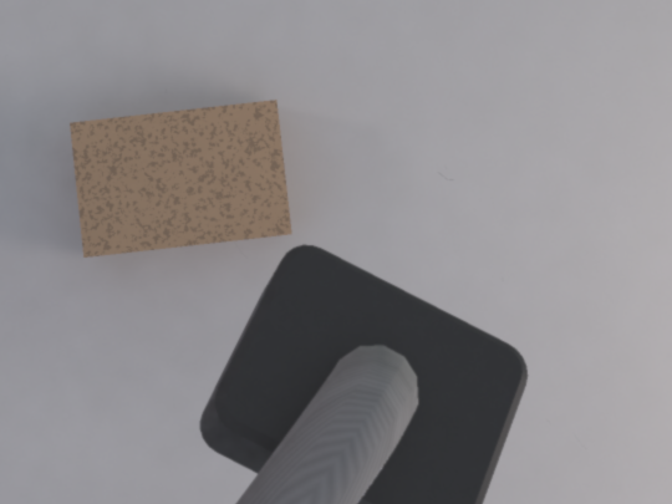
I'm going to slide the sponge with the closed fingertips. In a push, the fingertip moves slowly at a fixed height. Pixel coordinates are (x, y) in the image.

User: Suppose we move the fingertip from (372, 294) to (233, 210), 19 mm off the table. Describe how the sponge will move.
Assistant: It slides, and turns counterclockwise by about 15° (seen from above).
